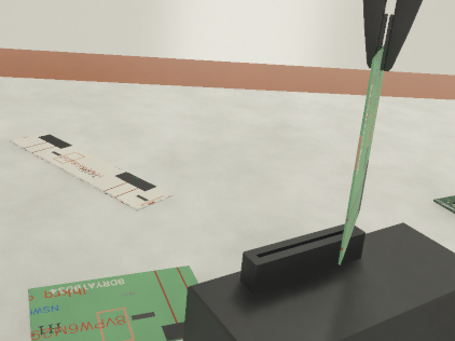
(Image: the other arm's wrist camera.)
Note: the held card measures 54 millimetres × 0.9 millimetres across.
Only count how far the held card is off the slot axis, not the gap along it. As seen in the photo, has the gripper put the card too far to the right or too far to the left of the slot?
It has put it too far to the right.
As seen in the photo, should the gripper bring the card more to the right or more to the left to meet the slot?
It should bring it more to the left.
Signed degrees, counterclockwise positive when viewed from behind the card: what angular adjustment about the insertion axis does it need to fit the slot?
-35.7
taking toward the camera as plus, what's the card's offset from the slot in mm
-8.0 mm
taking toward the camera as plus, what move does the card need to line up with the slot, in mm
+8.0 mm
